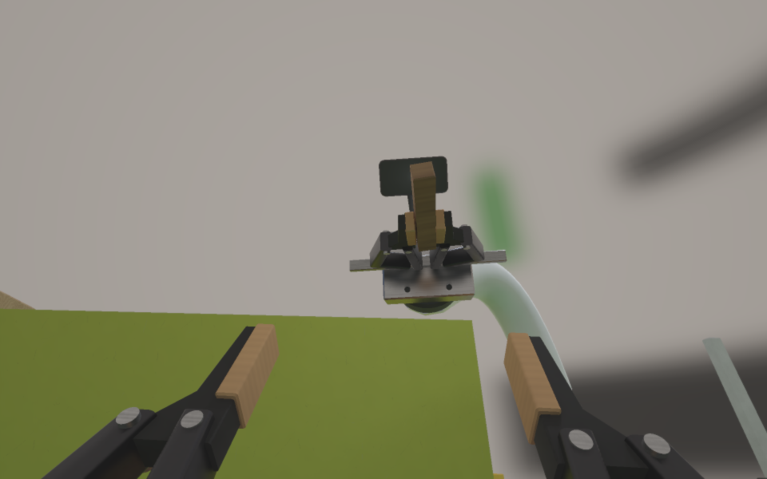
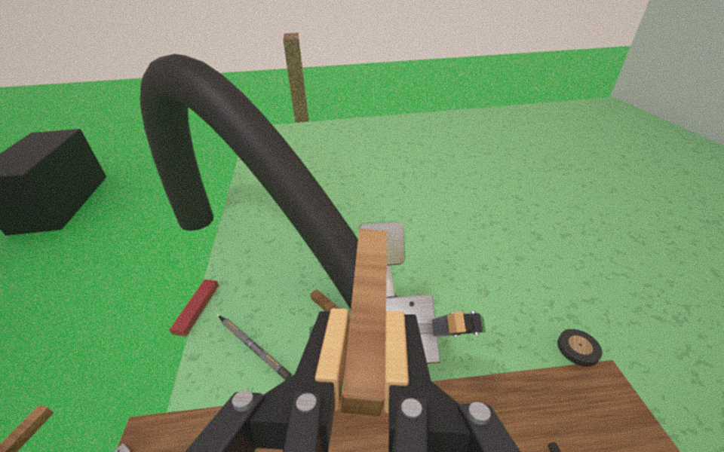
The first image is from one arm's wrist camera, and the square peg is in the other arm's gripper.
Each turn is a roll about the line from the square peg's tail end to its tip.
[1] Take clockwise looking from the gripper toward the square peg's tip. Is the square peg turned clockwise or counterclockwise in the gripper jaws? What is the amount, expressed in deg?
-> Clockwise, 6°

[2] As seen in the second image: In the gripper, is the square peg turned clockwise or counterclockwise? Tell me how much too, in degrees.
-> Clockwise, 6°

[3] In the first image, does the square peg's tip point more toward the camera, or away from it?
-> Toward
